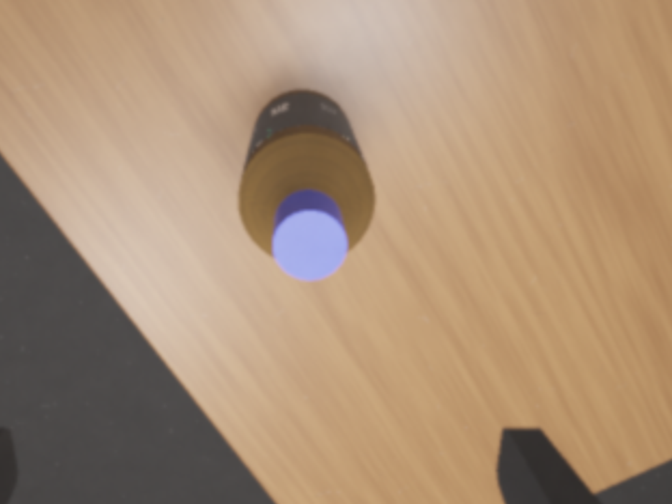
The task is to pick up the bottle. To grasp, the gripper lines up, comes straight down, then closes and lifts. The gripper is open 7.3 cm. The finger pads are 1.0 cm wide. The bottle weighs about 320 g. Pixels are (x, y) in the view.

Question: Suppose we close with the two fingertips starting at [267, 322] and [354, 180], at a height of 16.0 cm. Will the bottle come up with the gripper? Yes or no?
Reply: Yes
